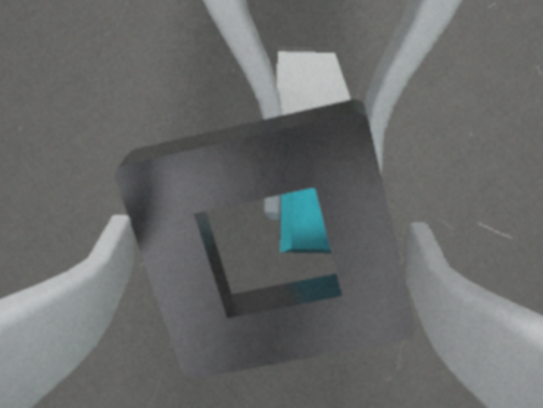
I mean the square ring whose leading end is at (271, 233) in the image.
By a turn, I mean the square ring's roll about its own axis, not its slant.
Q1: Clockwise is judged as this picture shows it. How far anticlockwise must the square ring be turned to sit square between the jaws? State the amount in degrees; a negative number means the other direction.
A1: -15.8
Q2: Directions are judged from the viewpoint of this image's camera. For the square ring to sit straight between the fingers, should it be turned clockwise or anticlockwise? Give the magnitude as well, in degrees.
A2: Clockwise, 15.8°
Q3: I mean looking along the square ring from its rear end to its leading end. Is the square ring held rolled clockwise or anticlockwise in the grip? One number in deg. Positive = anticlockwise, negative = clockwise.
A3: 15.8
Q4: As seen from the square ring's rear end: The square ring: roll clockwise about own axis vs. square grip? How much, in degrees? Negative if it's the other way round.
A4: -15.8
